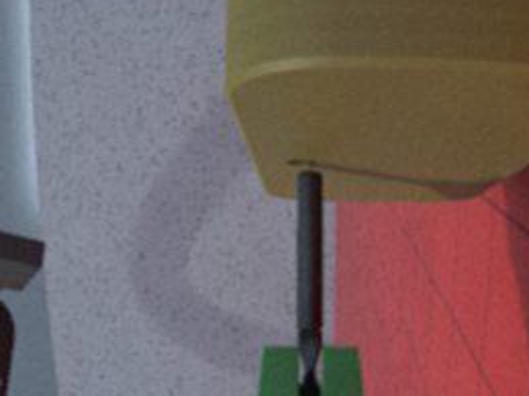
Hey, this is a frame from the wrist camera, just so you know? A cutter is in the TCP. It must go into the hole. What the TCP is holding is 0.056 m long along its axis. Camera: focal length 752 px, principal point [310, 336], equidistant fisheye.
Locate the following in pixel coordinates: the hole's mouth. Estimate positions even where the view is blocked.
[301, 162]

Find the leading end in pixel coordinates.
[309, 172]

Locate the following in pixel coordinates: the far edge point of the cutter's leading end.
[309, 174]

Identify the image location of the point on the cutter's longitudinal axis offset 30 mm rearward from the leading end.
[309, 362]

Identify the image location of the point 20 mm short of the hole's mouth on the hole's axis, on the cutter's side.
[301, 289]

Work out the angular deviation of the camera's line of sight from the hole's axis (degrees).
79 degrees

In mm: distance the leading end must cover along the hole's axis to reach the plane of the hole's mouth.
1.4 mm

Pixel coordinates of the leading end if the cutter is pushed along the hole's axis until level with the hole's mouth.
[310, 163]

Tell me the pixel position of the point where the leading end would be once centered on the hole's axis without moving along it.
[301, 171]

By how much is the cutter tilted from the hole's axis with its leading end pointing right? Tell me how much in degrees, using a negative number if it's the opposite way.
0
